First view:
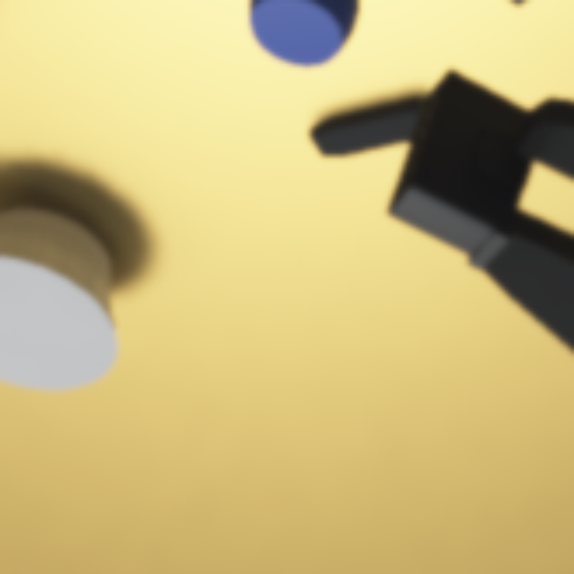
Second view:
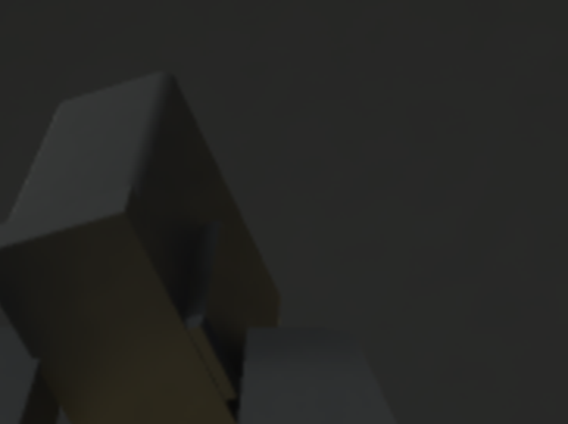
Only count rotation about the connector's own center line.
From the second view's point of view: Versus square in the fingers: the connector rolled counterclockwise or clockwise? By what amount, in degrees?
20.0° counterclockwise
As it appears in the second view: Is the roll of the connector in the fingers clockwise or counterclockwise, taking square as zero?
Counterclockwise
